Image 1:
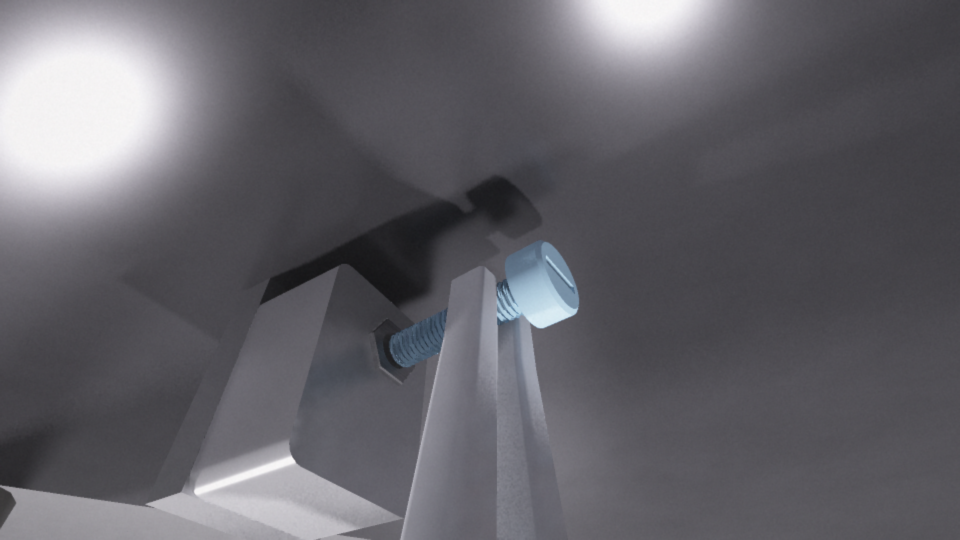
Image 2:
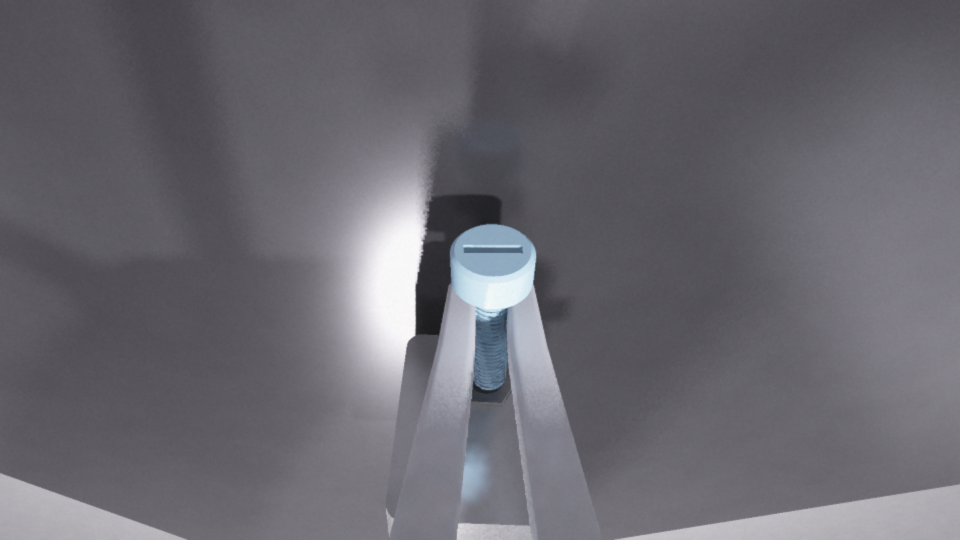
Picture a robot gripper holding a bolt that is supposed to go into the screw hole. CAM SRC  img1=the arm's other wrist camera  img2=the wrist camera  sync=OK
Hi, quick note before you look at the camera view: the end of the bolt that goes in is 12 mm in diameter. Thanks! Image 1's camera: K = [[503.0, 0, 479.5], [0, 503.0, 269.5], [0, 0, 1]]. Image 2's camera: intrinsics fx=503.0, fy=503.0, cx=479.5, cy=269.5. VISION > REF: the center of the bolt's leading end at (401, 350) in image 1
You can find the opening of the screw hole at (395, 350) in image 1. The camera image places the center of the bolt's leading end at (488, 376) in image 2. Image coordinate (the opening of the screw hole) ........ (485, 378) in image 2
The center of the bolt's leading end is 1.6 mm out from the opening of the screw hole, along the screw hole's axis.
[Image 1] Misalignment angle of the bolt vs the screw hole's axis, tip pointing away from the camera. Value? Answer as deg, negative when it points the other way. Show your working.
If it were straight, the bolt would be seen about 57° from end-on
It's seen about 53° from end-on
Its rear end leans 57 - 53 = 4° closer to the camera, so its tip points farther from the camera
Answer: 4

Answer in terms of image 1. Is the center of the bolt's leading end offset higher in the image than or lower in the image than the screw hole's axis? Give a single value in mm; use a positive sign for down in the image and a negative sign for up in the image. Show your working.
Tip at (401, 350), screw hole at (395, 350)
Gap along the axis ≈ 1.6 mm
Pushed straight in, it lands at (397, 352)
Its miss has a component of 2.4 px down in the image
Scale that way ≈ 3.06 px/mm
Offset = 2.4 / 3.06 = 0.8 mm
Answer: 0.8

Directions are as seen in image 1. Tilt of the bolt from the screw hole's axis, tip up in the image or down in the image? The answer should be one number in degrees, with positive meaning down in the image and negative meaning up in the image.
3
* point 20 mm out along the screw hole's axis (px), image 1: (446, 330)
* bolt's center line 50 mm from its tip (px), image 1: (530, 289)
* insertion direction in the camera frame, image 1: [-0.85, 0.37, 0.37]
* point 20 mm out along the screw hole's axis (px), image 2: (491, 343)
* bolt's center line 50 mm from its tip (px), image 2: (492, 275)
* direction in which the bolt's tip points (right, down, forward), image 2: [-0.01, 0.71, 0.71]
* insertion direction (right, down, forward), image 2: [-0.09, 0.71, 0.70]
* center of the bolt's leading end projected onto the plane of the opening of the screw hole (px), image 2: (488, 378)

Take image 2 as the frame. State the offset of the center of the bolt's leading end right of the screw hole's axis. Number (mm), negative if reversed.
1.0

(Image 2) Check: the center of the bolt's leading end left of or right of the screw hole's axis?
right
